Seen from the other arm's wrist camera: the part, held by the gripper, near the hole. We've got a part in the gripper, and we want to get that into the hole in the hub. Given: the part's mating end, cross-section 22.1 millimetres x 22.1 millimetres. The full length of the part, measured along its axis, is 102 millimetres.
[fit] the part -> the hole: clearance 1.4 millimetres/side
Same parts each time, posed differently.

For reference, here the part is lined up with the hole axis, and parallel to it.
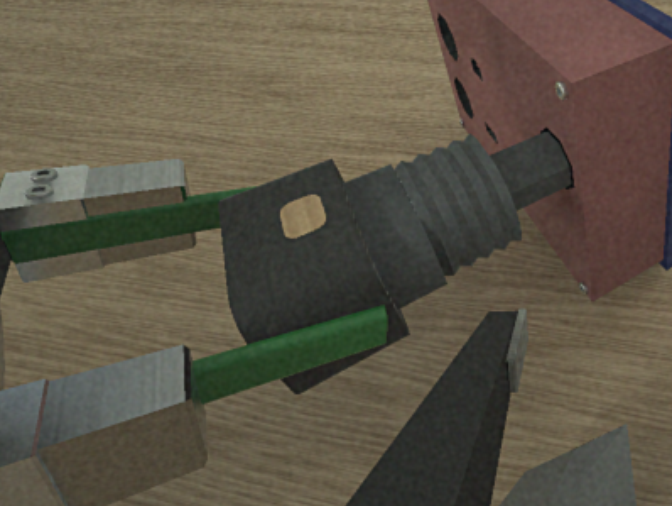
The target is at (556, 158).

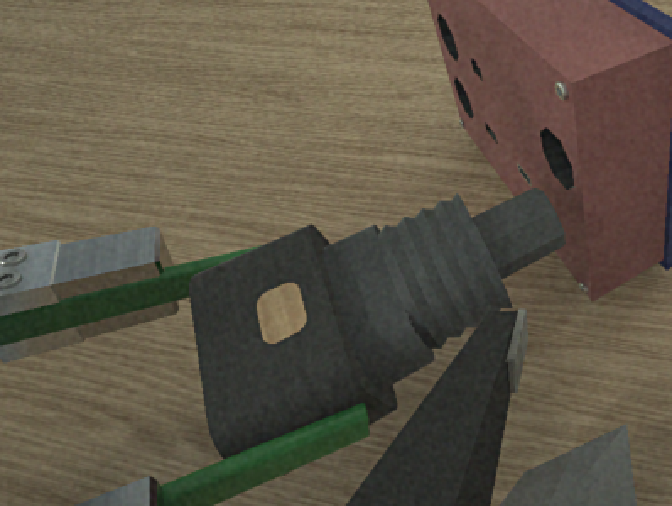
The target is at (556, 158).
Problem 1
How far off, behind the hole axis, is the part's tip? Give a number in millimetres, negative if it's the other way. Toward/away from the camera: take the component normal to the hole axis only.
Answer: -4.7
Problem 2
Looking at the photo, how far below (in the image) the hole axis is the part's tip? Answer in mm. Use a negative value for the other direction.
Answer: 18.0

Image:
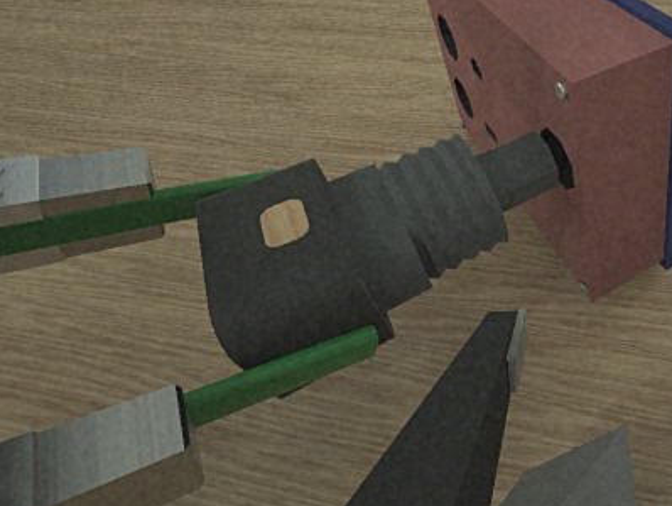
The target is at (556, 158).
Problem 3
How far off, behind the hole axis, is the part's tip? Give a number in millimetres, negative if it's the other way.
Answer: -0.6
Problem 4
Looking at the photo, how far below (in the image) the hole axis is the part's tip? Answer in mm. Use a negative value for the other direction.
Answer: -2.1

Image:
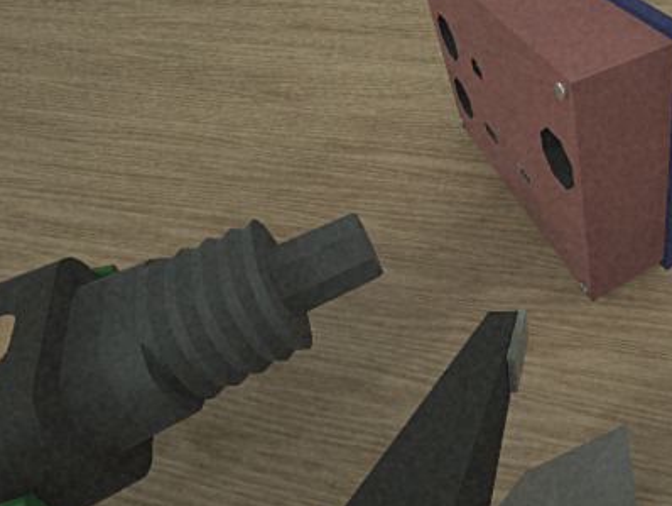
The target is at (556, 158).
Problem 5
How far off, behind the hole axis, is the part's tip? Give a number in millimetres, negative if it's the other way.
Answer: -0.2
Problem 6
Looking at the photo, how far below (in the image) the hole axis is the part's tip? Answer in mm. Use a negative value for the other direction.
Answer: -0.2

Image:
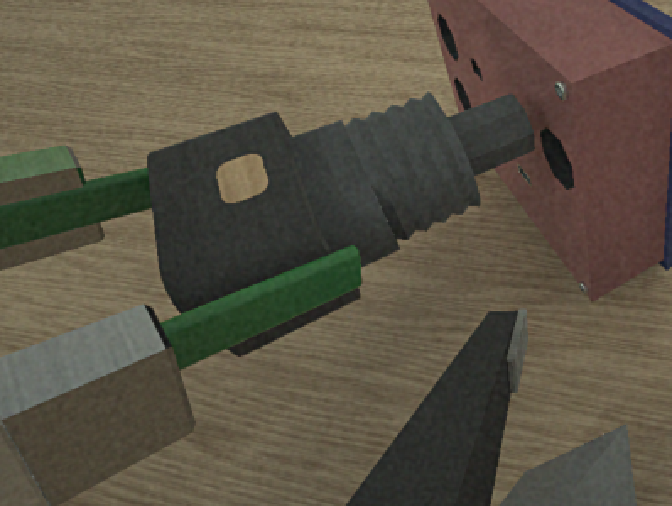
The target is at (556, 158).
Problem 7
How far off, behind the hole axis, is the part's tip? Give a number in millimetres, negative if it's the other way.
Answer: -3.9
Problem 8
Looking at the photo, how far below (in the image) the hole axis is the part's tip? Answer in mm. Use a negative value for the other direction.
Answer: -18.0

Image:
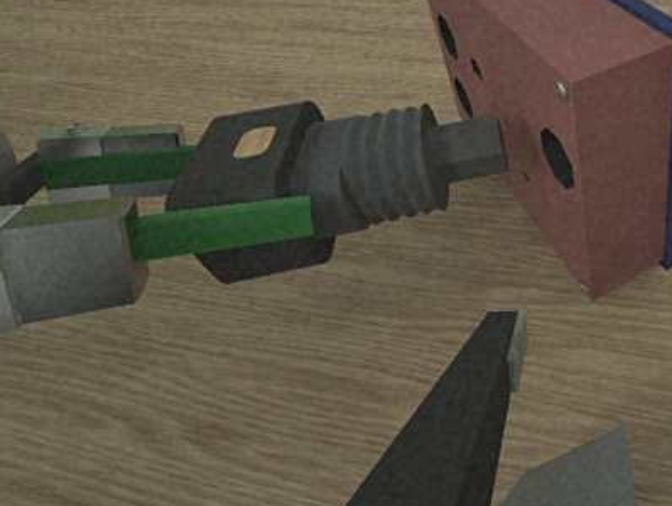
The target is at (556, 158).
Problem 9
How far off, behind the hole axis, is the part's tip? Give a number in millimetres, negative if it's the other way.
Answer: 13.7
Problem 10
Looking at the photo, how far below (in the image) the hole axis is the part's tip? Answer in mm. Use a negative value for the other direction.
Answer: -13.9

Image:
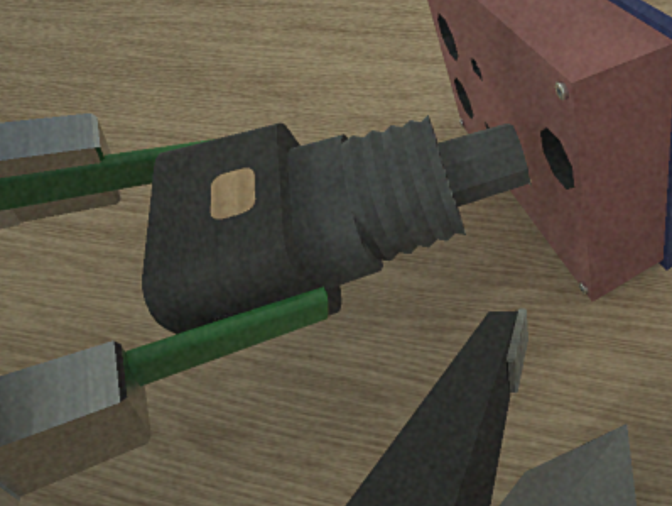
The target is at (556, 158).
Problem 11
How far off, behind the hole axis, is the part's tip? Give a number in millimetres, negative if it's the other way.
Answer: -5.9
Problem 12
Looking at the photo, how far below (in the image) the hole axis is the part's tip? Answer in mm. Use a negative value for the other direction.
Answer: -7.8

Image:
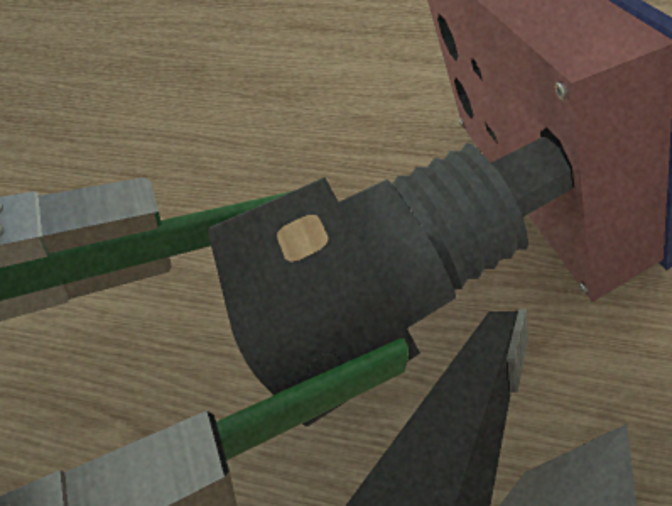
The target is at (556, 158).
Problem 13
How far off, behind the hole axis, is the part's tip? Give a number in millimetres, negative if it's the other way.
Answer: -1.8
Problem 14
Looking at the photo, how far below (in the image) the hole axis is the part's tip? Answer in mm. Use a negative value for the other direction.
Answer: 1.5
